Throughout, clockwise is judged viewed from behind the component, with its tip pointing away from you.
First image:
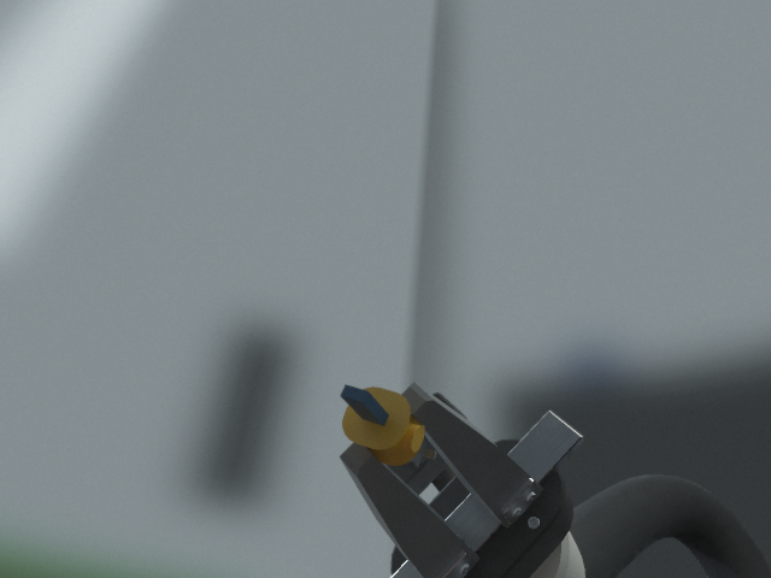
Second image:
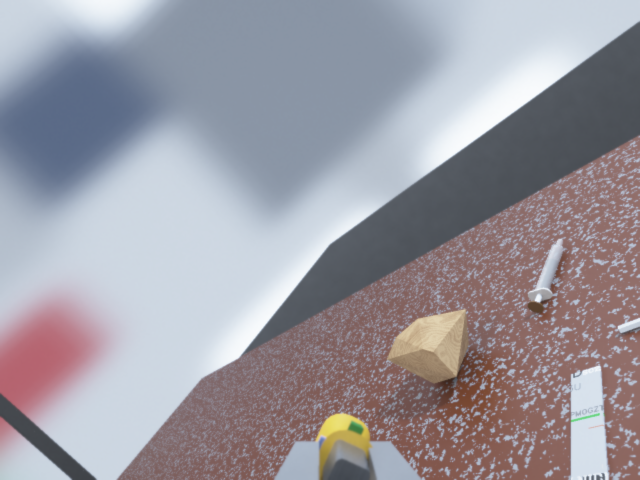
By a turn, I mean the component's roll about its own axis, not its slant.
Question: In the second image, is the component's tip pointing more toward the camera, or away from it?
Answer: Away

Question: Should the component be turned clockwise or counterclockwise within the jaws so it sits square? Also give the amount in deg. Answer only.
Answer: Counterclockwise, 25 deg

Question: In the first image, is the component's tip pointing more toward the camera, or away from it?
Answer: Toward
